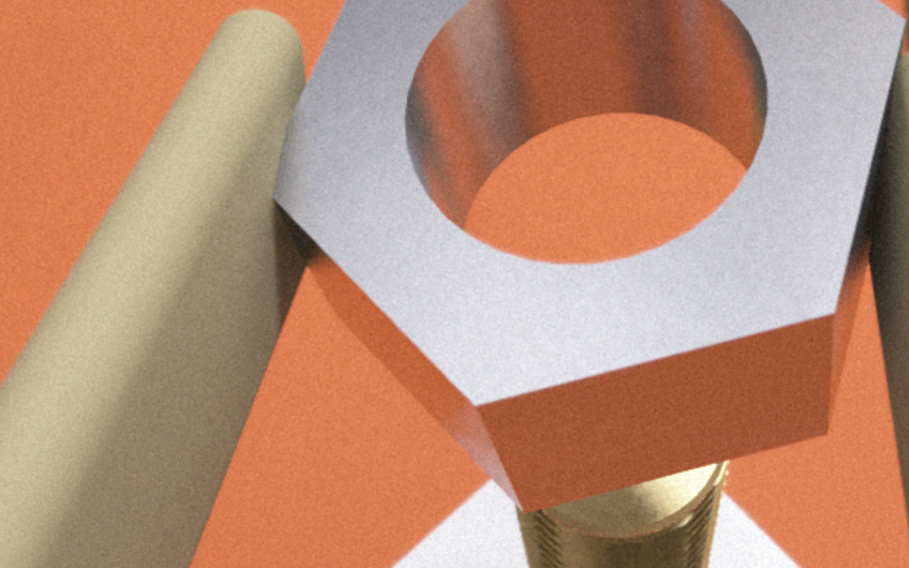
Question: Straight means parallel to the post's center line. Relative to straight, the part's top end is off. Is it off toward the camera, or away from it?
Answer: away

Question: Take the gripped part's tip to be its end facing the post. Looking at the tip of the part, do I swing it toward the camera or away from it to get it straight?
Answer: Away

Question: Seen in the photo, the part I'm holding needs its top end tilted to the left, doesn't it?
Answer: No
